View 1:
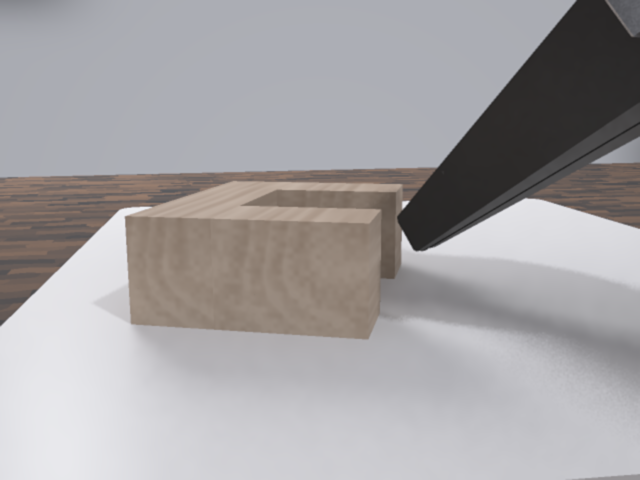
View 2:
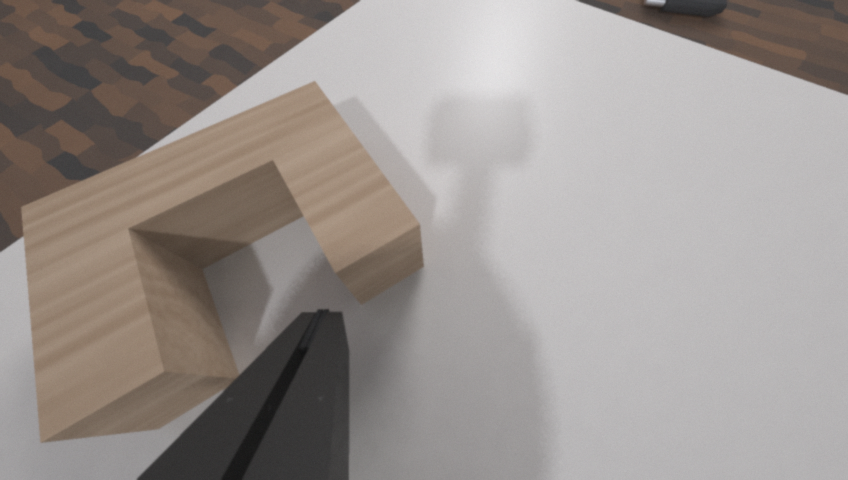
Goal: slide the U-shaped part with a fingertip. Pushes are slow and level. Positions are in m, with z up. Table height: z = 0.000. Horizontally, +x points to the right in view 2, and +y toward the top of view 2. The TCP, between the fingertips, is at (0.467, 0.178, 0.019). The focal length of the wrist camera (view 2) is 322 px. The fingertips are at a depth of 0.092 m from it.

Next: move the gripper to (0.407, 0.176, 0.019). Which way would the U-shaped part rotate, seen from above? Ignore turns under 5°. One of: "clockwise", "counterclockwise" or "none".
clockwise

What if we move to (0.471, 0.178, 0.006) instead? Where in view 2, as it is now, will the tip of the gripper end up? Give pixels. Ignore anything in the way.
(351, 336)

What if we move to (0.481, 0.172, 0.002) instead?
(383, 356)
